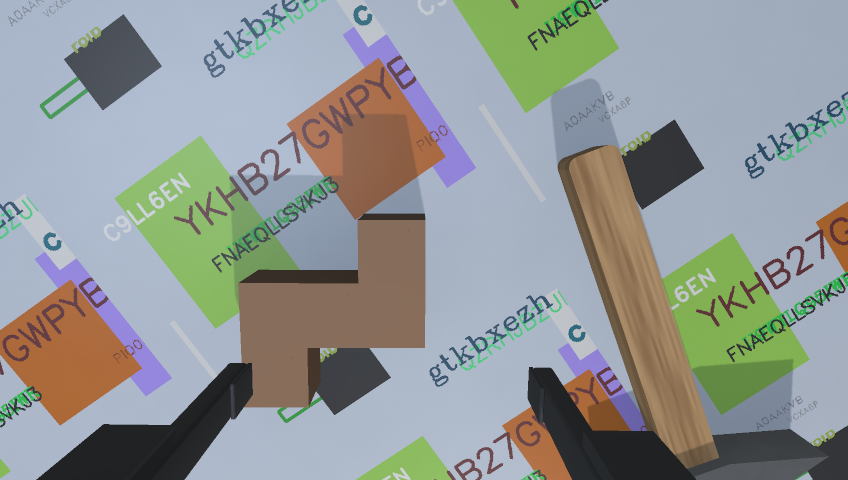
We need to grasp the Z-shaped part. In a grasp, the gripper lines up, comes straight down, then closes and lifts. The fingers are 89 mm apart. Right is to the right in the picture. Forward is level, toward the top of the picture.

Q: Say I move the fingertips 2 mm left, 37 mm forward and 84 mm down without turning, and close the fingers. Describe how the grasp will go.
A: It's held firmly, and lifts cleanly.

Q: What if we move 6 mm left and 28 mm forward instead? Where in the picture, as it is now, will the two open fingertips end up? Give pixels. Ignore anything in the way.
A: (229, 293) and (510, 298)

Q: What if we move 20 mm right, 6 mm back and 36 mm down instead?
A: (332, 356) and (559, 359)

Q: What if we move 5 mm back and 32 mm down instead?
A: (278, 357) and (510, 360)
